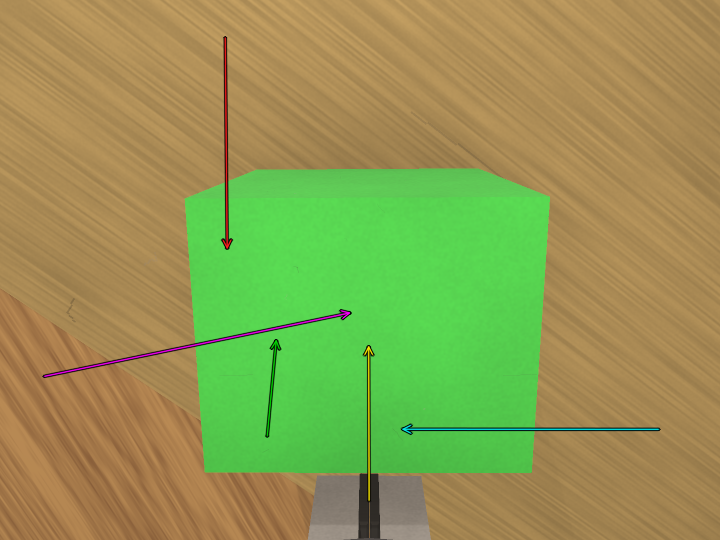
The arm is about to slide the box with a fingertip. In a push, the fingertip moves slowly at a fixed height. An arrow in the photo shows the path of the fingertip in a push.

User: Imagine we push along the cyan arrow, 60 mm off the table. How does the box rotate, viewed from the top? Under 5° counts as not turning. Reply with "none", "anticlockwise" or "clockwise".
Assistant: clockwise
